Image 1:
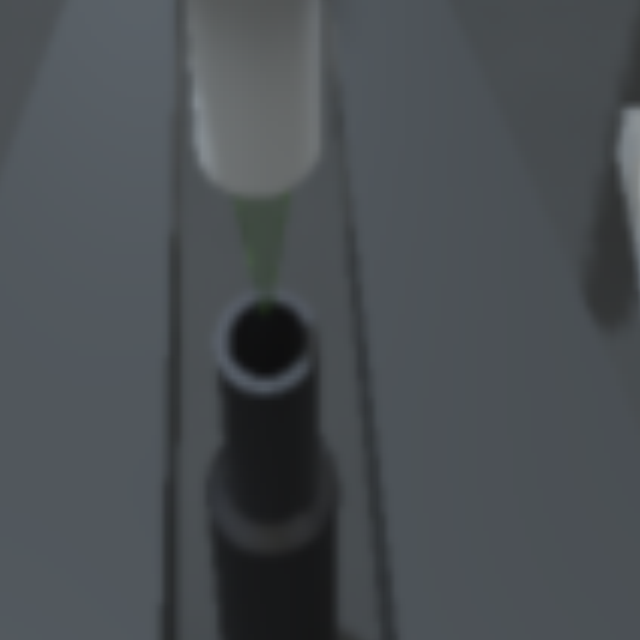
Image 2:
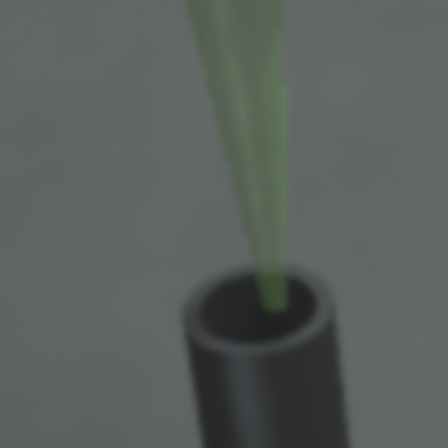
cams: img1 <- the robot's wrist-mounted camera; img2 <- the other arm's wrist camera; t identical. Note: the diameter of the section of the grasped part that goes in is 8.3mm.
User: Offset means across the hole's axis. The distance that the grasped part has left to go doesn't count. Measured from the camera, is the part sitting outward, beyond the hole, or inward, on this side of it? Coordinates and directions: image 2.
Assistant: Inward

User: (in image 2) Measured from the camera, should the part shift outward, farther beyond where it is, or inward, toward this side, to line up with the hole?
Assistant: Outward

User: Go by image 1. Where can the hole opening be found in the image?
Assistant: (266, 338)

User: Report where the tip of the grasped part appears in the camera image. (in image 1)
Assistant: (265, 305)

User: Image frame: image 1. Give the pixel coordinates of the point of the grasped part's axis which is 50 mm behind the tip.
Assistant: (256, 60)

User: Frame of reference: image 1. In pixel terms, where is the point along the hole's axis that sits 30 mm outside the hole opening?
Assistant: (261, 203)

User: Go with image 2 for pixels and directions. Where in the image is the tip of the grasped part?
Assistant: (274, 304)

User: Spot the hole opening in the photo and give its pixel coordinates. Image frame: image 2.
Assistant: (257, 307)

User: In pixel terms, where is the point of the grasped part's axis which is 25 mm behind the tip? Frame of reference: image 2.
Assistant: (240, 41)

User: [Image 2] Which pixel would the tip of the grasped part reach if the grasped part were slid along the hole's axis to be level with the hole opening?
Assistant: (277, 324)

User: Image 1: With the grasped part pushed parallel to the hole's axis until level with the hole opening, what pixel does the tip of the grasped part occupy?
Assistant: (266, 314)
